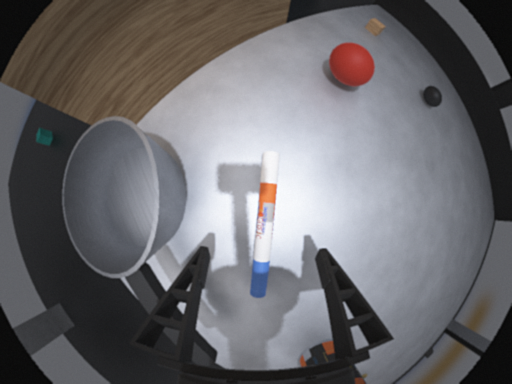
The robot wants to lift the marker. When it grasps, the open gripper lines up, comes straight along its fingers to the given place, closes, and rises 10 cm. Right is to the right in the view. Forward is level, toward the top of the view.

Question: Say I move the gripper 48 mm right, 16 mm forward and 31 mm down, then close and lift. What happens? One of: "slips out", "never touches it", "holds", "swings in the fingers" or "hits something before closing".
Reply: hits something before closing
